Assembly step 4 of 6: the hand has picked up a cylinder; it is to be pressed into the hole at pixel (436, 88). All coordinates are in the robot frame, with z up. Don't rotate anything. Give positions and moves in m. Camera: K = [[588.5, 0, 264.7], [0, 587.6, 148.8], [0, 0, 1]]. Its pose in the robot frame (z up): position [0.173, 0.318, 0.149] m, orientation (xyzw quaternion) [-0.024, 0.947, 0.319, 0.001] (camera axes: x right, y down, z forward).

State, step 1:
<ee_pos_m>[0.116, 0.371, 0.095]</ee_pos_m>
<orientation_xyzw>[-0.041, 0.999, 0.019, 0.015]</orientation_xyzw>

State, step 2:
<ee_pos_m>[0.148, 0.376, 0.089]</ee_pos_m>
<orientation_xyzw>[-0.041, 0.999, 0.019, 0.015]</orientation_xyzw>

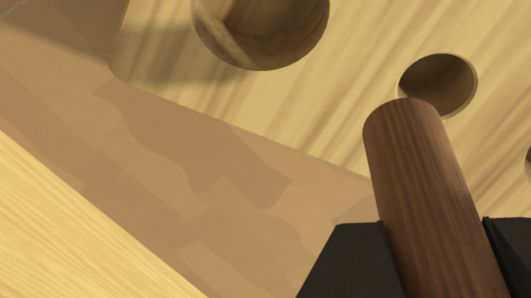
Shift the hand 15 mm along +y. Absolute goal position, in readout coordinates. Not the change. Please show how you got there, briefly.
Now at [0.148, 0.376, 0.089]
Move by [0.000, 0.015, 0.000]
x: 0.148 + 0.000 = 0.148
y: 0.376 + 0.015 = 0.391
z: 0.089 + 0.000 = 0.089
Answer: [0.148, 0.391, 0.089]
